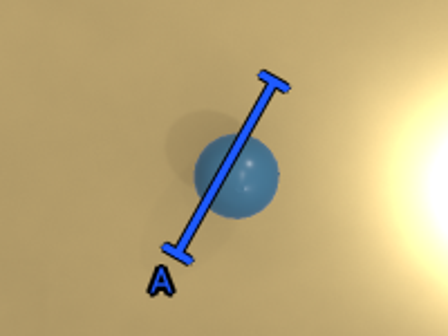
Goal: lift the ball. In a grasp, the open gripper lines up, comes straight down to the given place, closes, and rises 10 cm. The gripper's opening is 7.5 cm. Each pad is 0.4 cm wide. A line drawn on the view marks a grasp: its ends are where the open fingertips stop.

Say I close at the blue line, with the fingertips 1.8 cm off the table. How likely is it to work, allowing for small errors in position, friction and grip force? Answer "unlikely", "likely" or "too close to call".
likely
